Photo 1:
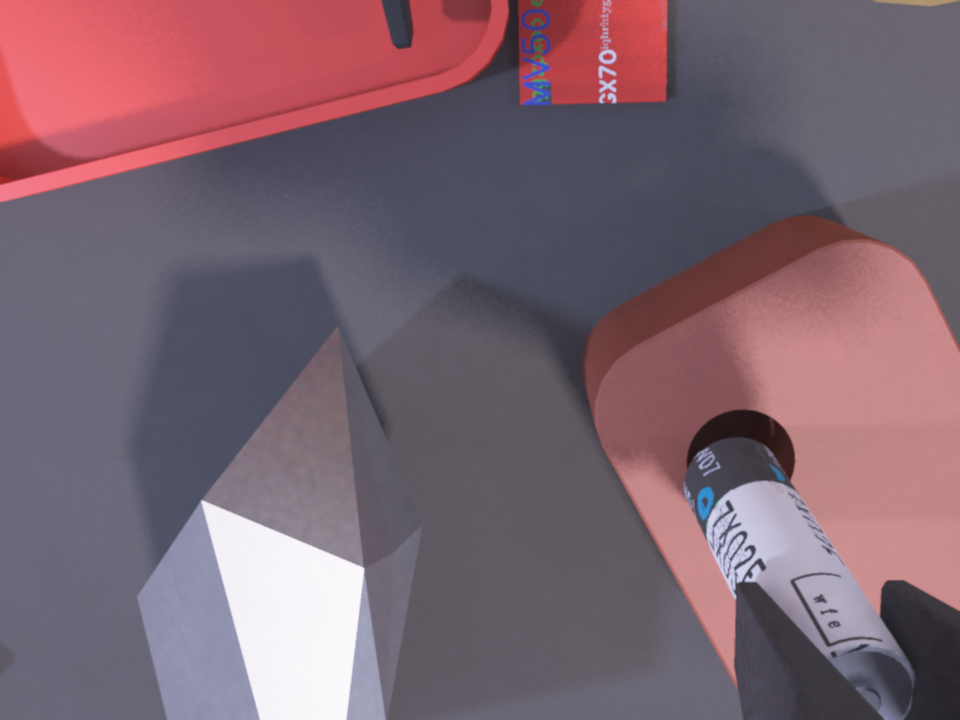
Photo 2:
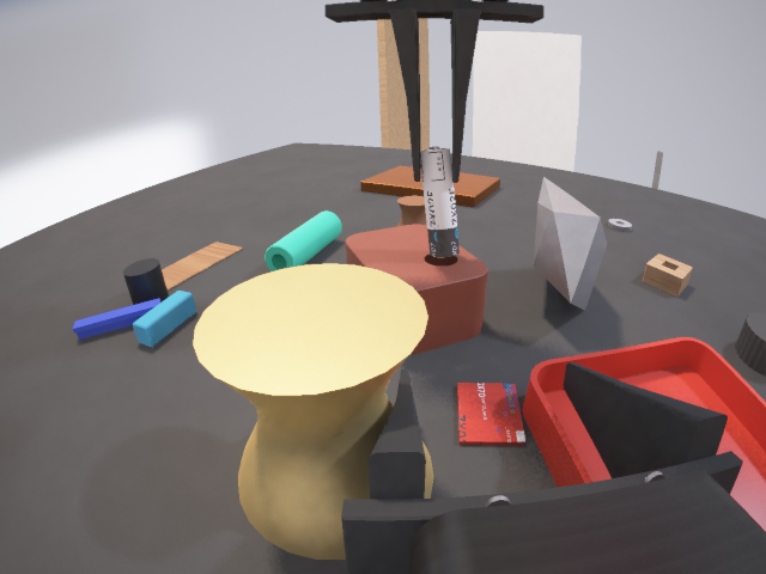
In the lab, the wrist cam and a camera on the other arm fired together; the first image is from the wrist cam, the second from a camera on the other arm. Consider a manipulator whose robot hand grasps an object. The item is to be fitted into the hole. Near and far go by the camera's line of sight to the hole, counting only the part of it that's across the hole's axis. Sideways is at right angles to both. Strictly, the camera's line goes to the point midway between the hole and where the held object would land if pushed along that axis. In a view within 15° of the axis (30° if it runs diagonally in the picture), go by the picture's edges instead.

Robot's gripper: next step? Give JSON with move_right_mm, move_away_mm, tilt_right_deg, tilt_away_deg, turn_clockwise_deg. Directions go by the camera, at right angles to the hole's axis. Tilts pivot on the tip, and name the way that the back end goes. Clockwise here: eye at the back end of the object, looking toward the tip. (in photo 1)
{"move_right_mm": 2.6, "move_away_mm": -1.1, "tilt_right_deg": 0, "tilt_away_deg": -13, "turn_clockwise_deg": 0}
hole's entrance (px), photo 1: (740, 461)
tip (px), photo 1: (730, 479)
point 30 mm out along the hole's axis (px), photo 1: (784, 533)
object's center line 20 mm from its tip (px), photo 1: (772, 552)
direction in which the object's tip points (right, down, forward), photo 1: [-0.09, -0.40, 0.91]
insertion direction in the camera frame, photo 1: [0.03, -0.22, 0.98]
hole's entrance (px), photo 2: (441, 259)
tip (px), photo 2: (444, 254)
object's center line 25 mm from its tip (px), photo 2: (439, 202)
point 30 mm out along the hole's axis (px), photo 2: (442, 198)
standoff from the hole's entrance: 1.6 mm
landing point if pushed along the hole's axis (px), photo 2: (444, 257)
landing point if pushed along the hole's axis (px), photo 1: (728, 475)

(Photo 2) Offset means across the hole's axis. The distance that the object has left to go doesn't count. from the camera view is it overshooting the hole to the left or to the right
to the right

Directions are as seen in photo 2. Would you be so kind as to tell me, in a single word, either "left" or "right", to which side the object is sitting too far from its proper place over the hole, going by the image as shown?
right

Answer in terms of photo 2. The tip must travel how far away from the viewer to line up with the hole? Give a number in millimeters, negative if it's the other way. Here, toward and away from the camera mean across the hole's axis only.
-2.3

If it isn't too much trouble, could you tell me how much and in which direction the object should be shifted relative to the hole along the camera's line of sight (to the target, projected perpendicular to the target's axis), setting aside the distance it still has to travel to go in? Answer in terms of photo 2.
2.3 mm toward the camera
